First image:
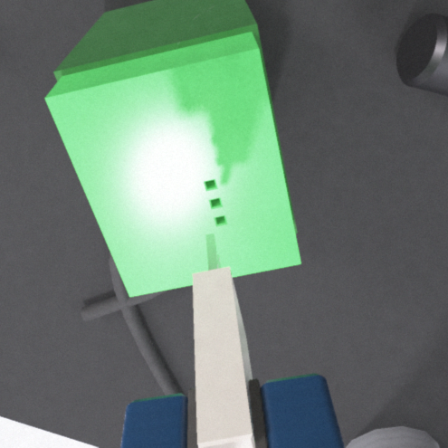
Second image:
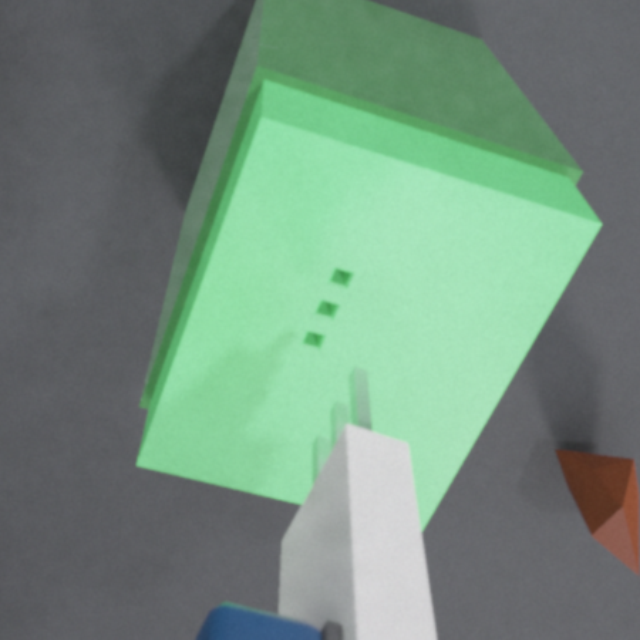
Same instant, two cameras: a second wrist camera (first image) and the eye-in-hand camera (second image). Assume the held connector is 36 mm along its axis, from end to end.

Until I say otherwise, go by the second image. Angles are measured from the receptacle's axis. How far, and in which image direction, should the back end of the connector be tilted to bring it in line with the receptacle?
2° to the right
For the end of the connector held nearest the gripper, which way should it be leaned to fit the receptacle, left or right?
right
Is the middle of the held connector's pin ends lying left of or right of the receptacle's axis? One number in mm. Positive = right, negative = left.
0.6
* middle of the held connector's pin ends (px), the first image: (215, 257)
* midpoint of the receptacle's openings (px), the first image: (215, 203)
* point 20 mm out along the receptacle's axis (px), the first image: (220, 271)
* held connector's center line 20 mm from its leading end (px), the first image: (225, 355)
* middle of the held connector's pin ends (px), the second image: (339, 407)
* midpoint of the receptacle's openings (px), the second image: (326, 310)
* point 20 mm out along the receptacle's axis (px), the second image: (335, 430)
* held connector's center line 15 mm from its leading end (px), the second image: (344, 530)
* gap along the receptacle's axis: 16.5 mm
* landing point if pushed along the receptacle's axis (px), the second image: (331, 312)
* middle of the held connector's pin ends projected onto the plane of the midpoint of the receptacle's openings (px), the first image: (212, 203)
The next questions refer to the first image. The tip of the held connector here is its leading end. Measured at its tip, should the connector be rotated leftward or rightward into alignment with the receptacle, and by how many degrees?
Rightward, 2°
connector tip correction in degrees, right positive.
2
